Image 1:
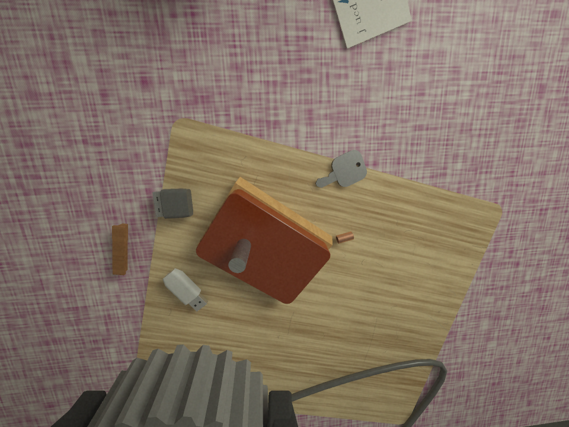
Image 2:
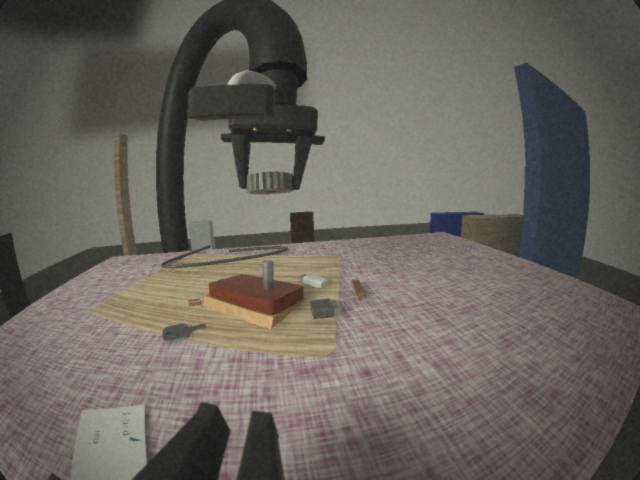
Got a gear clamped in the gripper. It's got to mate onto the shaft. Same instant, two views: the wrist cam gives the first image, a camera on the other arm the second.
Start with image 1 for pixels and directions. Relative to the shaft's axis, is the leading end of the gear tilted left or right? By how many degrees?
Left, 4°

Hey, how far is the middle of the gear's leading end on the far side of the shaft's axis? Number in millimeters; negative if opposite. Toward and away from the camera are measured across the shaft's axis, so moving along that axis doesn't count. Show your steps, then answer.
Image 1: leading end at [193, 397], shaft at [237, 265]
Image 2: leading end at [270, 191], shaft at [267, 261]
Let g be the gap along the axis, d the offset away from image 1's camera, and s the offset to the right in image 1
s ≈ 0.3 mm
In image 1 it looks 44.8 mm out along the axis: 0.57 g + 0.82 d = 44.8
In image 2 it looks 73.2 mm out along the axis: 0.98 g + 0.17 d + 0.07 s = 73.2
Solving: g = 74.1 mm, d = 3.1 mm
So: 3.1
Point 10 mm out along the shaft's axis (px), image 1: [234, 274]
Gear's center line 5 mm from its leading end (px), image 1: [189, 416]
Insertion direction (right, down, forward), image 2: [-0.03, 1.00, 0.09]
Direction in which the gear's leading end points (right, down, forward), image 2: [0.04, 1.00, 0.08]
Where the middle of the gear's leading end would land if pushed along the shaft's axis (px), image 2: [268, 260]
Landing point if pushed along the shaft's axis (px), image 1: [236, 269]
